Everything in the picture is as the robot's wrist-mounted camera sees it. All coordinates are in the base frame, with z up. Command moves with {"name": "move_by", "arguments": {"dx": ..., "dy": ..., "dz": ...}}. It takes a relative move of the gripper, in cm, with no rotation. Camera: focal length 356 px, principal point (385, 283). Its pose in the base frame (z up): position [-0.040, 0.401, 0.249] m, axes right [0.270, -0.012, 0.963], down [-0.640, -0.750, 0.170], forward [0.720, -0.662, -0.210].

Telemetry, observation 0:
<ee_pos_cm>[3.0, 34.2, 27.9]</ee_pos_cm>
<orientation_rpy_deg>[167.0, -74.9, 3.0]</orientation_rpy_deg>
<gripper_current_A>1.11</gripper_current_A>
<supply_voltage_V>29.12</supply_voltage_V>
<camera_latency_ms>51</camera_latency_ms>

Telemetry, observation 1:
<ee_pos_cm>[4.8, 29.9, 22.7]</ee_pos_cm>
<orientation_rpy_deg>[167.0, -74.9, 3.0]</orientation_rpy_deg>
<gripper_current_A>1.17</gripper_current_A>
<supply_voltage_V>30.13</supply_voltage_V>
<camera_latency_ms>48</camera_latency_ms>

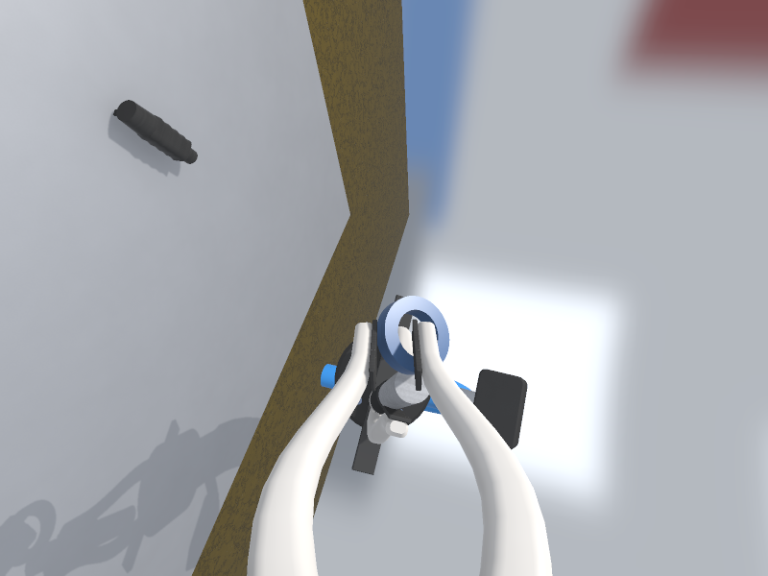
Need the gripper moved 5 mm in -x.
{"name": "move_by", "arguments": {"dx": -0.5, "dy": 0.0, "dz": 0.0}}
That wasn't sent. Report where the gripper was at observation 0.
[3.0, 34.2, 27.9]
